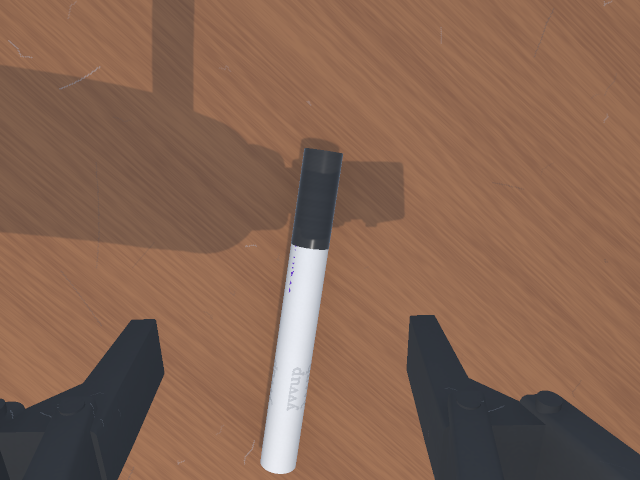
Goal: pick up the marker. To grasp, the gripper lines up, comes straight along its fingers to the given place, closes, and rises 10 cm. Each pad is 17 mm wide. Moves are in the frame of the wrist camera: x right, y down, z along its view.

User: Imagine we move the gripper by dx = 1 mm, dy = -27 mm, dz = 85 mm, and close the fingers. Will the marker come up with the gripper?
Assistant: Yes.

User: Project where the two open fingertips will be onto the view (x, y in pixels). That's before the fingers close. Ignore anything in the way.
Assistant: [225, 242] and [377, 240]

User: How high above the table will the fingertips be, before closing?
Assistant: 8 mm
